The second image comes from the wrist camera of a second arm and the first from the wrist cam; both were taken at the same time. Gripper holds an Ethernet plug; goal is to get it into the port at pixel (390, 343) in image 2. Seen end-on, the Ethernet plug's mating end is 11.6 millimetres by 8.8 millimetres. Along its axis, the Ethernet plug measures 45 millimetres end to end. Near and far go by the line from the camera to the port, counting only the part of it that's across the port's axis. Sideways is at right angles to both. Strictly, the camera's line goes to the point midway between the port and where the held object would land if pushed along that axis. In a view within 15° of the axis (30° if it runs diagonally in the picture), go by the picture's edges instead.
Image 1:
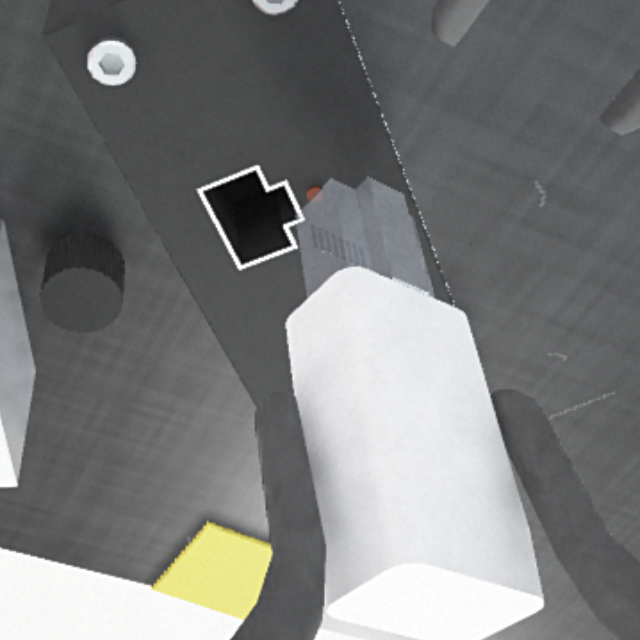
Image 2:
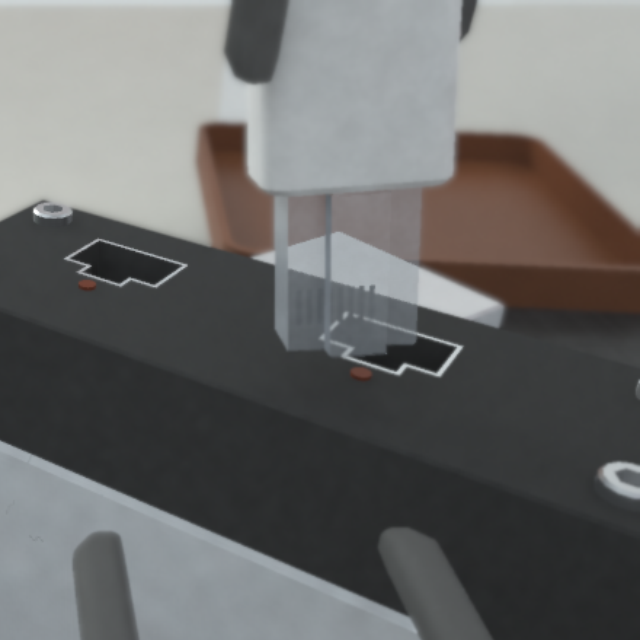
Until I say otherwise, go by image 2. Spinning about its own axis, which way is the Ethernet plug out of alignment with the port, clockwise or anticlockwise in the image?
It's out anticlockwise.

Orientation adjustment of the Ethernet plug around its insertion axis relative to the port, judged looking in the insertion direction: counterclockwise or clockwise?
clockwise

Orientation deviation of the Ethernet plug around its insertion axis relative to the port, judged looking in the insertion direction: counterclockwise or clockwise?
counterclockwise

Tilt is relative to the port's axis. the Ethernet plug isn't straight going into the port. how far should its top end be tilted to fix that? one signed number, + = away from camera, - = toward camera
-8°

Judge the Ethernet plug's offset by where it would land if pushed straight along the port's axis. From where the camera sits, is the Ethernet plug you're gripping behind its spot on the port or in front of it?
In front

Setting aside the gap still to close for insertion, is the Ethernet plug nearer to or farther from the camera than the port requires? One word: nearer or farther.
nearer

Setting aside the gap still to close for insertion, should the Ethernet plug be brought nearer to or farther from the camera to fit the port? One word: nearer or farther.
farther

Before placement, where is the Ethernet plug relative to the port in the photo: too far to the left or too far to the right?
It's too far to the left.

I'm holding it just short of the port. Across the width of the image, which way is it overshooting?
To the left.

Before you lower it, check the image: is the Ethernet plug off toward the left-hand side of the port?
Yes

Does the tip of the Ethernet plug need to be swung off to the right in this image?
No.
